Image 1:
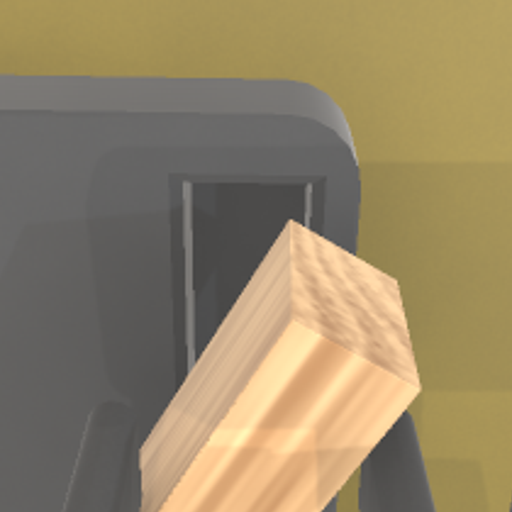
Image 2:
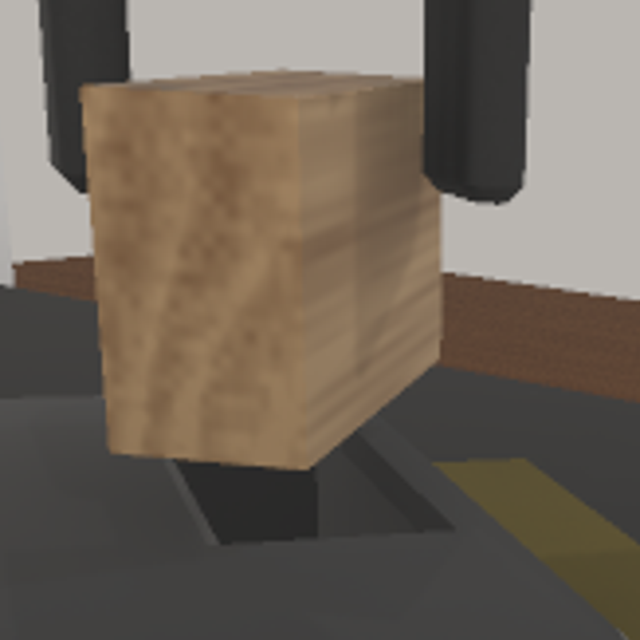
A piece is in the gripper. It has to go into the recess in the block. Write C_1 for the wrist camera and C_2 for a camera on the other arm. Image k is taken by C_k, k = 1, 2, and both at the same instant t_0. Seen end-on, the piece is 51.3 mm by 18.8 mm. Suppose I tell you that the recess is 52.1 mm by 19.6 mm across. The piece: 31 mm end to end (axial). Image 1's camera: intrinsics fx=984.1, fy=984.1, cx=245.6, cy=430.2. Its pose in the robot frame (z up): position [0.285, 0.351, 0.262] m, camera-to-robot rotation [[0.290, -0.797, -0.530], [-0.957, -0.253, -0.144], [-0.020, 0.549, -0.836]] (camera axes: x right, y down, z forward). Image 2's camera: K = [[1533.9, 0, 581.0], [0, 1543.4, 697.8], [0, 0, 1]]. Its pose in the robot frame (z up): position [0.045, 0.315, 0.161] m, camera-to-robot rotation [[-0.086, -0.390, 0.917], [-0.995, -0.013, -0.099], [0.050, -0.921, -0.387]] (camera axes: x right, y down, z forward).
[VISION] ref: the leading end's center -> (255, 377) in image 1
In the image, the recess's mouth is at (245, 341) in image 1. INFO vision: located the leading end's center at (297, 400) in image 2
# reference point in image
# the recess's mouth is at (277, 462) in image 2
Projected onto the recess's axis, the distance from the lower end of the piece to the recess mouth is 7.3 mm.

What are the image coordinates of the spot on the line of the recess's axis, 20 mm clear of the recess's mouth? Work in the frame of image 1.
(242, 405)
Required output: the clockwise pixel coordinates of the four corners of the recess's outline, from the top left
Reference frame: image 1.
(182, 186), (312, 188), (298, 471), (189, 469)
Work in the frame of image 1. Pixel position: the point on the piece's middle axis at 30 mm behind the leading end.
(250, 493)
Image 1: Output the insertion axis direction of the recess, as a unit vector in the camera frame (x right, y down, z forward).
[0.02, -0.55, 0.84]
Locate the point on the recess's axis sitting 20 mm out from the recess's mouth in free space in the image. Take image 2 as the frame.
(272, 272)
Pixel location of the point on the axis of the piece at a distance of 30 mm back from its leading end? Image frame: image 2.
(288, 94)
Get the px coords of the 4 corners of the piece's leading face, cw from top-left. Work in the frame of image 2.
(109, 453), (290, 347), (440, 359), (307, 471)
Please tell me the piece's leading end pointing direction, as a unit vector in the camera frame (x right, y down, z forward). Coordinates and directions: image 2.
[-0.05, 0.91, 0.40]
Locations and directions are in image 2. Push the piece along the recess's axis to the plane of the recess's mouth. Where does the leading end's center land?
(298, 467)
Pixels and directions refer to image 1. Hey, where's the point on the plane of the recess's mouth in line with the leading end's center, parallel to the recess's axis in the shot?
(255, 355)
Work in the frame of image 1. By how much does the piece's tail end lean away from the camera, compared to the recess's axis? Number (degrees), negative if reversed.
1
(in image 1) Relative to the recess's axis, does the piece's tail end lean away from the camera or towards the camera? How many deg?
away, 1°
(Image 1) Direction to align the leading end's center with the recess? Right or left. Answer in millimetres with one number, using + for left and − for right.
2
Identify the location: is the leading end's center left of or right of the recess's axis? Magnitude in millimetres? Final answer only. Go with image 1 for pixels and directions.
right, 2 mm
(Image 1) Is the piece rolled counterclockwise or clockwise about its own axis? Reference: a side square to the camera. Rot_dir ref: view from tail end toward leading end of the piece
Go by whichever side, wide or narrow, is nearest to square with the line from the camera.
clockwise
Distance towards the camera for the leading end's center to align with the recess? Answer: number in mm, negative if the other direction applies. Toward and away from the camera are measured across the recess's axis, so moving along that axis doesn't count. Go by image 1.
3
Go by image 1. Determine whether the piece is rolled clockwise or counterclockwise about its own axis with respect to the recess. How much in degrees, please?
clockwise, 30°
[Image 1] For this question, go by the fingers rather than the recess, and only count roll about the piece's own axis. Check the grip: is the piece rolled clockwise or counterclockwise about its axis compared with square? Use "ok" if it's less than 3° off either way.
clockwise
